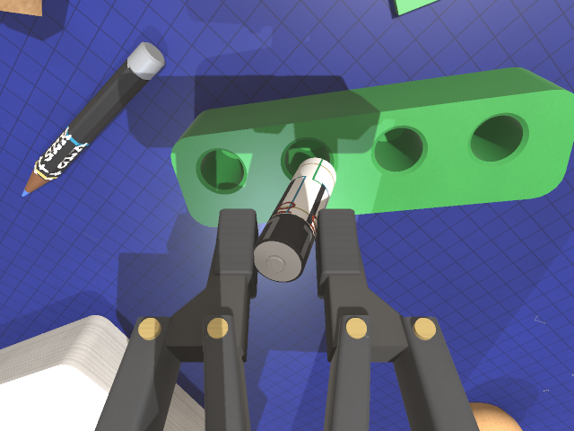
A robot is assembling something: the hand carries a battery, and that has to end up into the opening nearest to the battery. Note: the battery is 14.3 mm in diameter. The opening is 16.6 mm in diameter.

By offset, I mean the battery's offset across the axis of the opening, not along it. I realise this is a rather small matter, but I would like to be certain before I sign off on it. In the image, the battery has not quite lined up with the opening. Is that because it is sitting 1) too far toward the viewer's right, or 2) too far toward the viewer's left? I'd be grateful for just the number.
1
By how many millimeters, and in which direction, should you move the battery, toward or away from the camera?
3.9 mm toward the camera
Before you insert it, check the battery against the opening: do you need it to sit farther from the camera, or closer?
Closer
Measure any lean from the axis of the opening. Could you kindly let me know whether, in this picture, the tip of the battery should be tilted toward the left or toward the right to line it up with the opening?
The tip should be tilted toward the left.
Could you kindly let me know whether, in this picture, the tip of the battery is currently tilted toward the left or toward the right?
The tip is tilted toward the right.
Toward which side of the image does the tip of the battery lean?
Right
